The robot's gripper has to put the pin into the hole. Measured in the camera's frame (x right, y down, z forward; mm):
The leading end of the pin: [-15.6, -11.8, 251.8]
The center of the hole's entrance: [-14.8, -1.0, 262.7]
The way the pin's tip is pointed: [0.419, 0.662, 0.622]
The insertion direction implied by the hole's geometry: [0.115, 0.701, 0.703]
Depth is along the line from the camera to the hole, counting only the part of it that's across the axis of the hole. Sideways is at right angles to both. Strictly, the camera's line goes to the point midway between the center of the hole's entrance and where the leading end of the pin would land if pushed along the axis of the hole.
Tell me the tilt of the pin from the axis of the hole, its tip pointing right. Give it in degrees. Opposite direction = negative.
18
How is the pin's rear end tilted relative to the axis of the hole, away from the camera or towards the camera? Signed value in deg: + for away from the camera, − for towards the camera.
5
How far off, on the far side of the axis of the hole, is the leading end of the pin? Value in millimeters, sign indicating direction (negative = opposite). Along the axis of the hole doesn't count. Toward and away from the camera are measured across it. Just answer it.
-0.2
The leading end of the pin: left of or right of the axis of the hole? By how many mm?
0.9 mm right
